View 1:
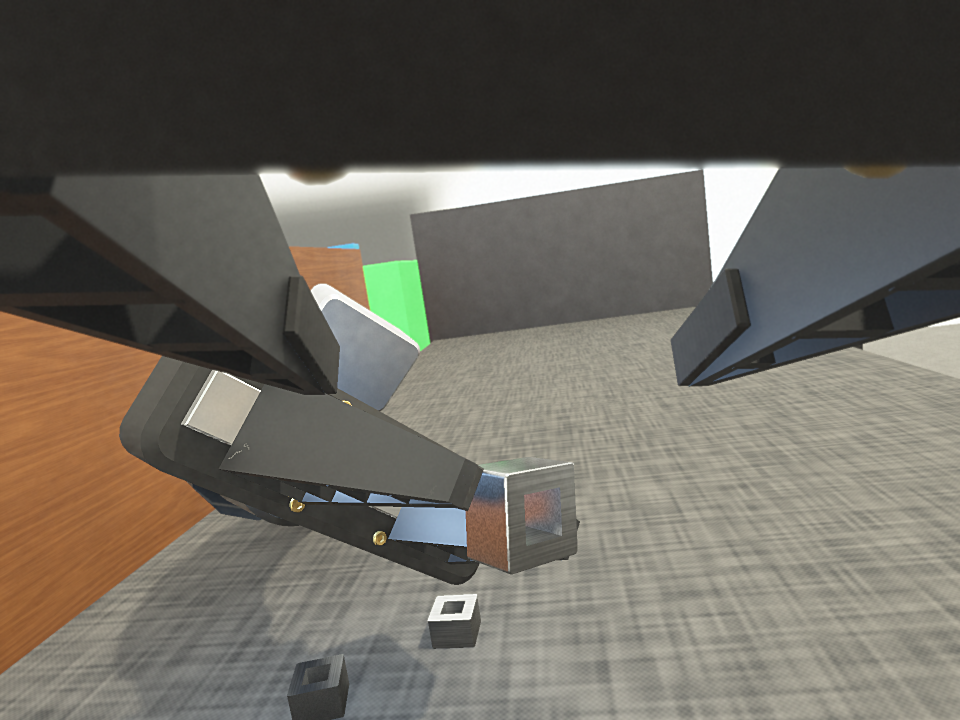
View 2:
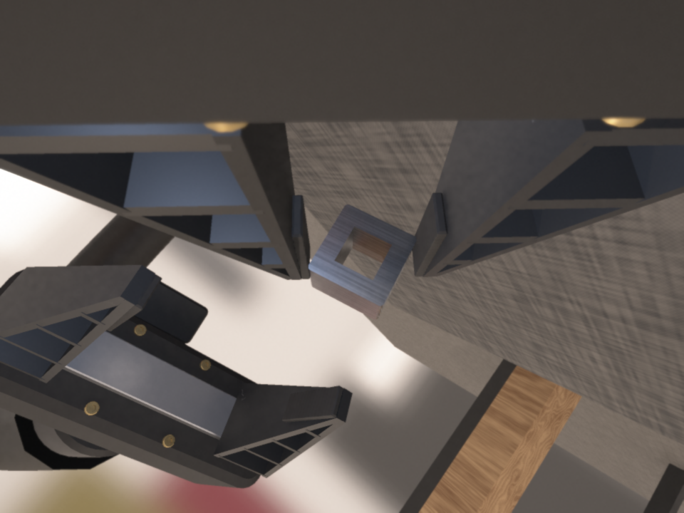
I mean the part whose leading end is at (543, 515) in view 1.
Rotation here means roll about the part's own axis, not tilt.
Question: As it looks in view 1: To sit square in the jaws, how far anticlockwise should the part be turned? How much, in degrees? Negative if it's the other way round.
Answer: -30
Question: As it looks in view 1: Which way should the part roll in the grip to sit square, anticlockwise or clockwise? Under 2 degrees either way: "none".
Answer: Clockwise
